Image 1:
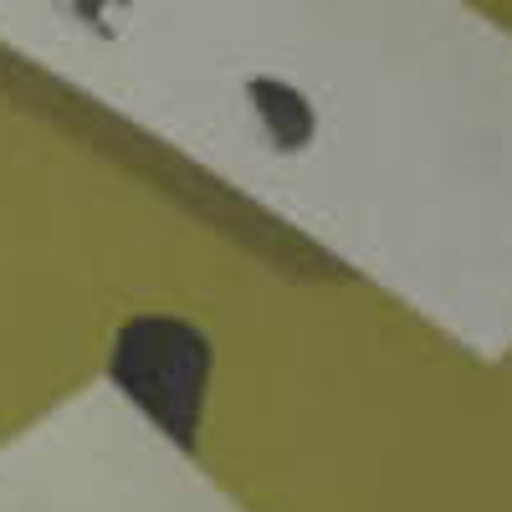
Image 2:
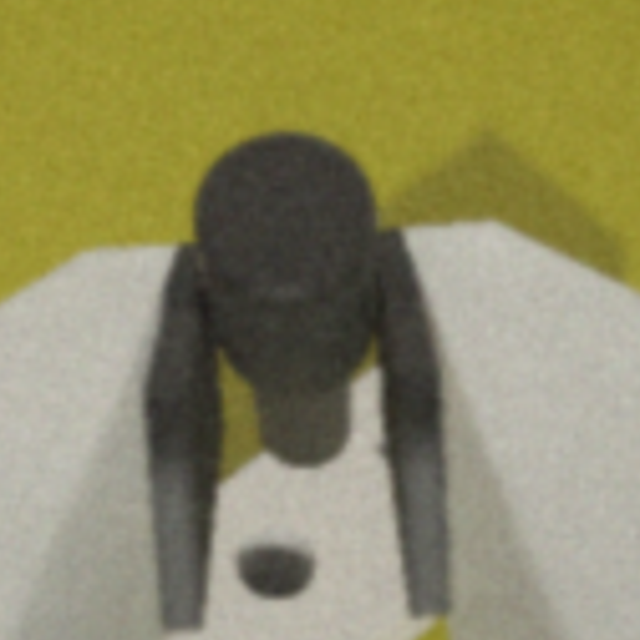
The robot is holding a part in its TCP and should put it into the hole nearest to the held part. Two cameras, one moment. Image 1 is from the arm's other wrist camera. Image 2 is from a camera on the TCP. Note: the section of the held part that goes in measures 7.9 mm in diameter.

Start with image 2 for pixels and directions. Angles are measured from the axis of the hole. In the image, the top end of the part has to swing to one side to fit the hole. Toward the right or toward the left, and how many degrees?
Toward the right, 5°

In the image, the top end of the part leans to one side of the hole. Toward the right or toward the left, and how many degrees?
Toward the left, 5°

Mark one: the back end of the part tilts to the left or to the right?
left

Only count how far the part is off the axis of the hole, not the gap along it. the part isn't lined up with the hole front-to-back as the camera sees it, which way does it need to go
back, away from the camera

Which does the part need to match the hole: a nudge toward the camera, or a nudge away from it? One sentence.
It needs a nudge away from the camera.

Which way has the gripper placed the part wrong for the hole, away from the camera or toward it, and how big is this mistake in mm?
Toward the camera, 1.6 mm.

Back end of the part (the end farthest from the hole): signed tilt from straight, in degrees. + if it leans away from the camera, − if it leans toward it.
-12°
